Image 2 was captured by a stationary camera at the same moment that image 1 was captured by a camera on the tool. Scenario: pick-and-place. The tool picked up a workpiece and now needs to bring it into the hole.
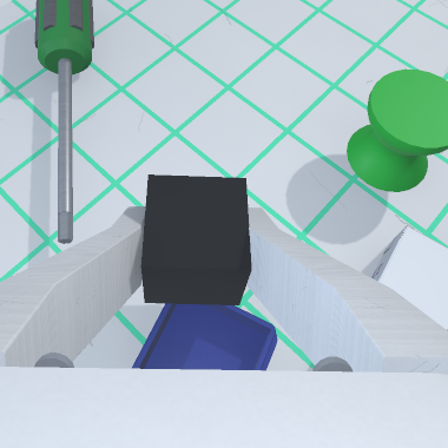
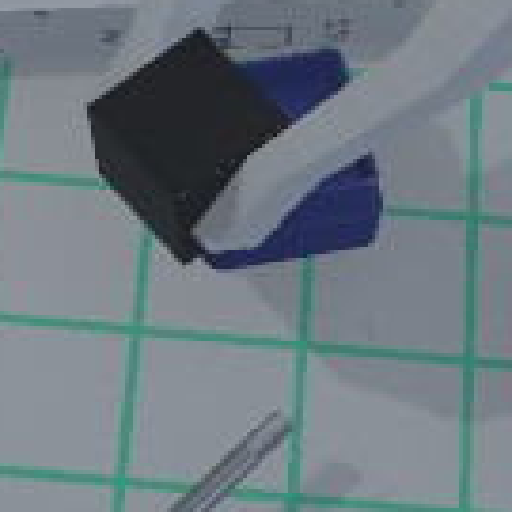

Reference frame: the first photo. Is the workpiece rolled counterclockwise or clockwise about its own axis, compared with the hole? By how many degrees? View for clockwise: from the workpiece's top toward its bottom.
26° counterclockwise
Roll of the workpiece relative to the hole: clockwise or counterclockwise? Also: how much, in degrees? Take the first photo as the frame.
26° counterclockwise
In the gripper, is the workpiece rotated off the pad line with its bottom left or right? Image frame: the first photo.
Left
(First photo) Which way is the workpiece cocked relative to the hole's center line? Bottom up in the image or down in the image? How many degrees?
6° down
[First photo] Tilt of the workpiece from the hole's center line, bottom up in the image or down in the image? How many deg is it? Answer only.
6° down
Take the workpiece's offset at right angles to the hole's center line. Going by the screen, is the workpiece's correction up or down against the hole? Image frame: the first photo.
The correction is down on the screen.
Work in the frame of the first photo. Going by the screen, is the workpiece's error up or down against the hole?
The error is up on the screen.
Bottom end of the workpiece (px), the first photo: (192, 260)
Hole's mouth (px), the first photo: (204, 353)
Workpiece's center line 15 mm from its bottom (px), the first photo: (195, 237)
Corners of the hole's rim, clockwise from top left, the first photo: (181, 284), (271, 329), (229, 431), (133, 378)
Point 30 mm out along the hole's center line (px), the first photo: (206, 331)
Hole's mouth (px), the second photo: (280, 125)
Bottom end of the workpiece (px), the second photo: (196, 180)
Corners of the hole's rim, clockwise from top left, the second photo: (191, 76), (334, 52), (372, 175), (224, 200)
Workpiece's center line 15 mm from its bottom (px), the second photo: (191, 140)
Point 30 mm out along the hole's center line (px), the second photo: (292, 39)
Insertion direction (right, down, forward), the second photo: [-0.04, 0.53, 0.85]
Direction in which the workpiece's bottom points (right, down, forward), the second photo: [0.06, 0.50, 0.86]
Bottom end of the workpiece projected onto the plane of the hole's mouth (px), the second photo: (194, 202)
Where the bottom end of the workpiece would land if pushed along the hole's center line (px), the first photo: (192, 269)
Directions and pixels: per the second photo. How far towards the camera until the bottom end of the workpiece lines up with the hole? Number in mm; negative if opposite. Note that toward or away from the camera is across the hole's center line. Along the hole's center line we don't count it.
-19.9
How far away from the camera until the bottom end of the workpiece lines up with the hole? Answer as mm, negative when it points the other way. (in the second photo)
19.9
